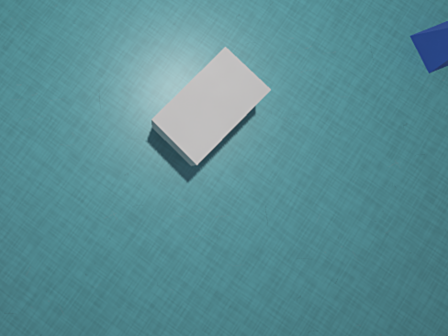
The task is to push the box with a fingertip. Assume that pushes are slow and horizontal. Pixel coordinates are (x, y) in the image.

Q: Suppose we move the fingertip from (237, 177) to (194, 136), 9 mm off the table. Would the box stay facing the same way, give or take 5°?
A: No.
